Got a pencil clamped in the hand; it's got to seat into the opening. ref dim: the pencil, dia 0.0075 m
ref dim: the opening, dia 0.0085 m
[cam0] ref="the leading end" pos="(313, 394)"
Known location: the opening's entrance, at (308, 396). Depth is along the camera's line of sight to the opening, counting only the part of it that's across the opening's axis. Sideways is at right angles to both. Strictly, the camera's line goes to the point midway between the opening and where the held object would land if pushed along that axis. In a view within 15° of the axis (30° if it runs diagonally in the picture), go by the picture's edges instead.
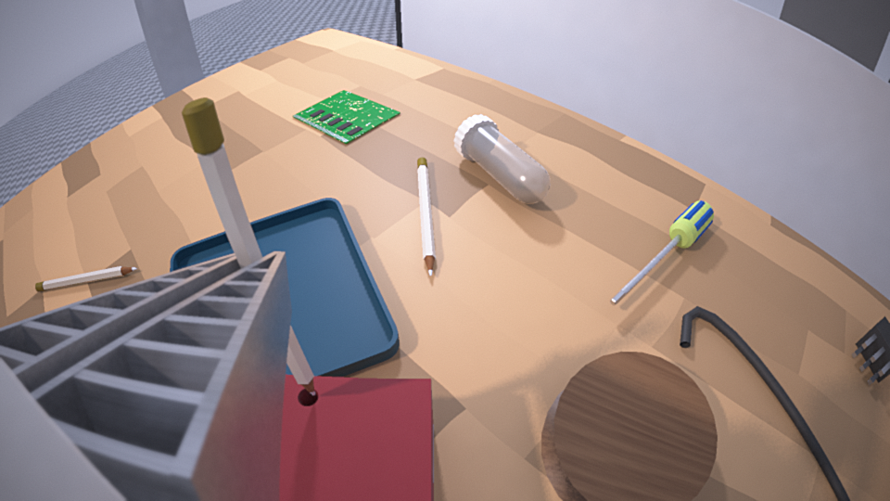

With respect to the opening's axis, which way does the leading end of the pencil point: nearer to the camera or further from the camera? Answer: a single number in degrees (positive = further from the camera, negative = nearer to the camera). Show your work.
Leading end at (313, 394)
50 mm back along its center line: (271, 307)
If it were straight, that would be at (274, 311)
The difference has a component of 4.3 px further from the camera
At about 2.45 px/mm, that's 4.3 / 2.45 = 1.8 mm
Its back end leans asin(1.8 / 50) = 2° that way, so its leading end points nearer to the camera
Answer: -2
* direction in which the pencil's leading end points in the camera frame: [0.02, 0.75, 0.66]
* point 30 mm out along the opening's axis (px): (285, 353)
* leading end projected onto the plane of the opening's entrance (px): (315, 396)
